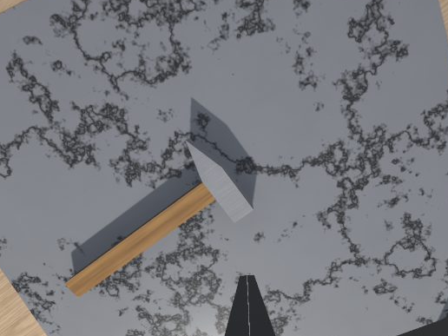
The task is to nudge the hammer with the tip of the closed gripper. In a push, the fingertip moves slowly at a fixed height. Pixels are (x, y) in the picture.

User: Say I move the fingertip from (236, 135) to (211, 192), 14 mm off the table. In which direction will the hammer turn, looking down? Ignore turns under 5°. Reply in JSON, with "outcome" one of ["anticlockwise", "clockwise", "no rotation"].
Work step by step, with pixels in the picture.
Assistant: In the picture, it goes mostly down.
The center of mass is at (211, 191).
The push's line passes through the center of mass.
Pushing down, through the center of mass, slides it with almost no turn.
Answer: {"outcome": "no rotation"}
